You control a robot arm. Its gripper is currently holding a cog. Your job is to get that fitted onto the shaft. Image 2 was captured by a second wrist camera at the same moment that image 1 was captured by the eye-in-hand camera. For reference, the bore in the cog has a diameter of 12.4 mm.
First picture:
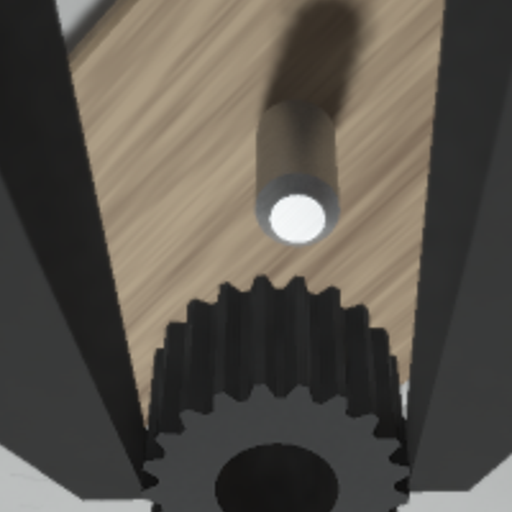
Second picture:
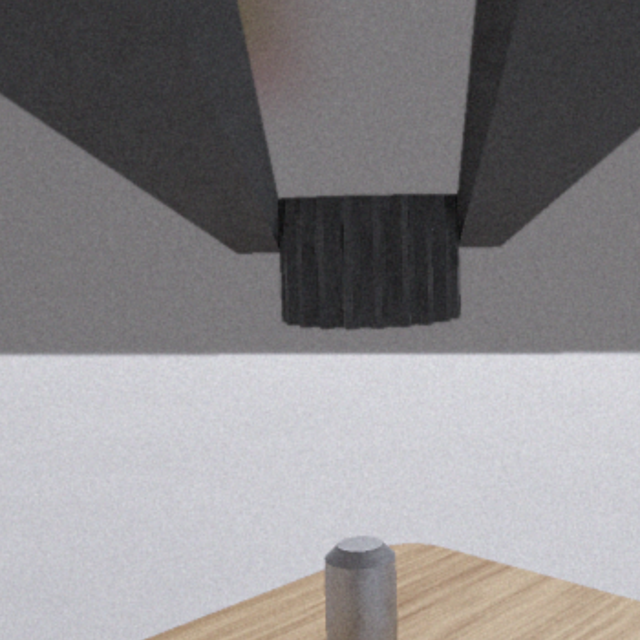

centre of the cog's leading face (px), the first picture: (276, 377)
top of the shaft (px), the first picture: (297, 219)
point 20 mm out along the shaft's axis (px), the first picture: (299, 311)
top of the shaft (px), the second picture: (359, 543)
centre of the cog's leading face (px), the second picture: (372, 318)
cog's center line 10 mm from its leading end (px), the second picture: (370, 252)
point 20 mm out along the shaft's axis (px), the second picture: (356, 414)
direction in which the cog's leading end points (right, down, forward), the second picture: [0.02, 1.00, 0.06]
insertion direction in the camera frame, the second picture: [0.02, 1.00, 0.03]
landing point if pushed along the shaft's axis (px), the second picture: (377, 547)
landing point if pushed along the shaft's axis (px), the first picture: (276, 206)

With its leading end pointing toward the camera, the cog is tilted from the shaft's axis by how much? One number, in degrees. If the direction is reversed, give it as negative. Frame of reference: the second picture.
-1

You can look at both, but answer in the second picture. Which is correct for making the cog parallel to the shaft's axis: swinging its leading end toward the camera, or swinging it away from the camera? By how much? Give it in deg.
1° toward

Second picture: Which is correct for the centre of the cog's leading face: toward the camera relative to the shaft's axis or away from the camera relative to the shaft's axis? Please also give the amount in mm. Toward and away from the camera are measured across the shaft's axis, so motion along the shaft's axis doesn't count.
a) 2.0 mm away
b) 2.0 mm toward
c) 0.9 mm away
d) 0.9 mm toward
b

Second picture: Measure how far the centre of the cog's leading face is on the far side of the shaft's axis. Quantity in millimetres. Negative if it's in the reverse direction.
-2.0
